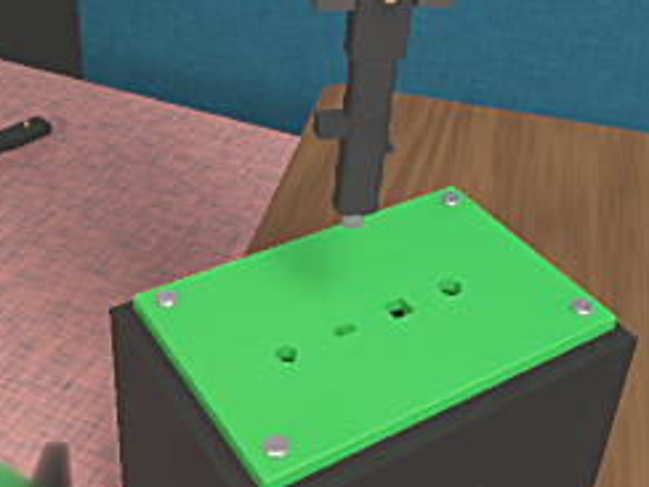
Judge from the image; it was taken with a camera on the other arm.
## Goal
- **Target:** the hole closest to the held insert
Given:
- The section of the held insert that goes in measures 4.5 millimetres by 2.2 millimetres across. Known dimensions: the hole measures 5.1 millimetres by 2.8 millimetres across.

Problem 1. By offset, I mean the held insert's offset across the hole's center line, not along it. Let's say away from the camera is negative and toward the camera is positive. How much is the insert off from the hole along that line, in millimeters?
-3 mm
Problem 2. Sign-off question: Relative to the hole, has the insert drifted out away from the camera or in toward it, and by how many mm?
Out away from the camera, 3 mm
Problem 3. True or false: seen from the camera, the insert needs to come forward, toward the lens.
True
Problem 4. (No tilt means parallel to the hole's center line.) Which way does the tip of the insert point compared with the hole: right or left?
Left
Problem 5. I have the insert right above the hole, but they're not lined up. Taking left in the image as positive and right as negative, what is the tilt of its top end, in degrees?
-2°
